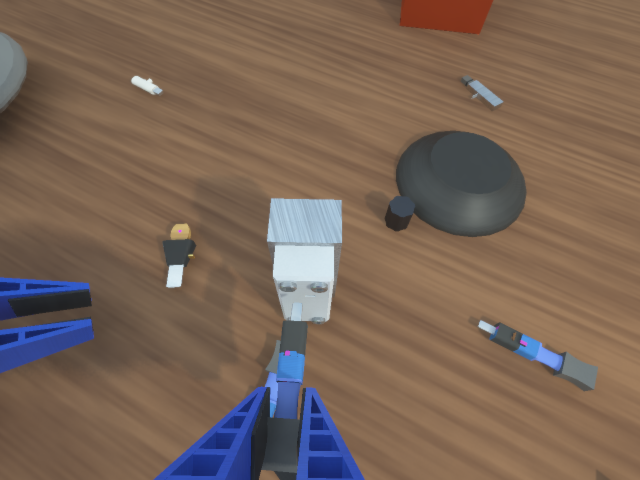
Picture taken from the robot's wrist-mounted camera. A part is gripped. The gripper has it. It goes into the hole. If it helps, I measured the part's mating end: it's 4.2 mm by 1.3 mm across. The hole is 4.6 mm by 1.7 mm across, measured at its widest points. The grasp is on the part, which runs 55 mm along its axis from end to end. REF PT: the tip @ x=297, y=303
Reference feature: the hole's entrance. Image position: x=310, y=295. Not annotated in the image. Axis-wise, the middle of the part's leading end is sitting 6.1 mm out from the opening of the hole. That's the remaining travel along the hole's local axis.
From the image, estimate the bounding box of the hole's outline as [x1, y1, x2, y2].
[304, 295, 315, 296]

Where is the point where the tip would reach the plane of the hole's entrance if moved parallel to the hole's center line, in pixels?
x=298, y=288

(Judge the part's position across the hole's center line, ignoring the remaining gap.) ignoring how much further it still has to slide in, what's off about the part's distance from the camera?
it's too close

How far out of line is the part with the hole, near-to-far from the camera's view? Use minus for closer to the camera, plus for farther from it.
-9 mm

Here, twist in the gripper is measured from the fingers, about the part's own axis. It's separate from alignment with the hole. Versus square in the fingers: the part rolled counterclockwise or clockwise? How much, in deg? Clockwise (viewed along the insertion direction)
Unclear from this view: probably between 22.0 degrees clockwise and 21.0 degrees counterclockwise. A closer look or another angle would help.

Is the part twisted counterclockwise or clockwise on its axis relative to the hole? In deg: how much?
Unclear from this view: probably between 28.0 degrees clockwise and 16.0 degrees counterclockwise. I'd look again from closer, or from another side.

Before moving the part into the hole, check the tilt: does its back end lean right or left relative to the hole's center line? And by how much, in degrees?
left, 3.1 degrees

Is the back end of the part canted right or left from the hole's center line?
left

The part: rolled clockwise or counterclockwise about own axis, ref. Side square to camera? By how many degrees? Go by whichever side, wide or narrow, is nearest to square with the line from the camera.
Can't tell exactly from this view: somewhere between 2.0 degrees counterclockwise and 45.0 degrees counterclockwise. A closer look or another angle would help.

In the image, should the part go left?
No
